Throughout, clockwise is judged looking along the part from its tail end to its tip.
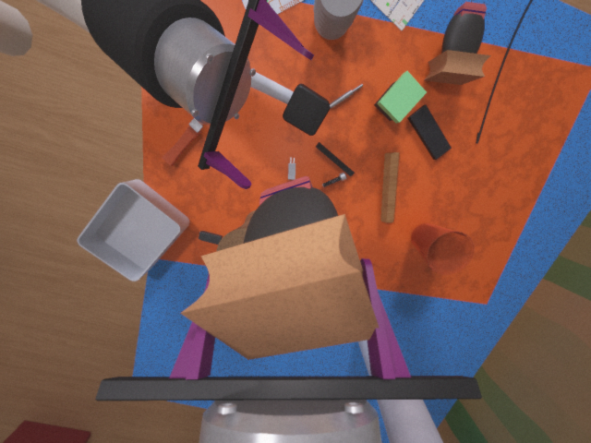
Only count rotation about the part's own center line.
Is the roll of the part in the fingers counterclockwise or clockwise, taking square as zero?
counterclockwise
